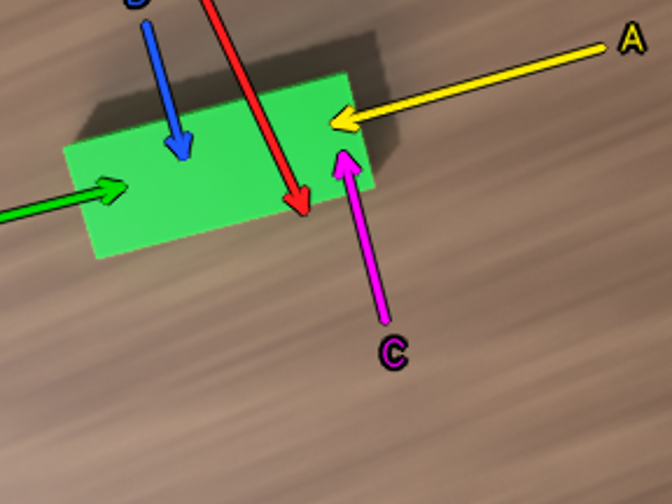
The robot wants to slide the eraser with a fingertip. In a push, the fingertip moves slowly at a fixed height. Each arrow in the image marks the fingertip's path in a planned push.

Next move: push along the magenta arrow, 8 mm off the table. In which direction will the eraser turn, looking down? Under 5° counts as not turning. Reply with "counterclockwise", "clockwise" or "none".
counterclockwise
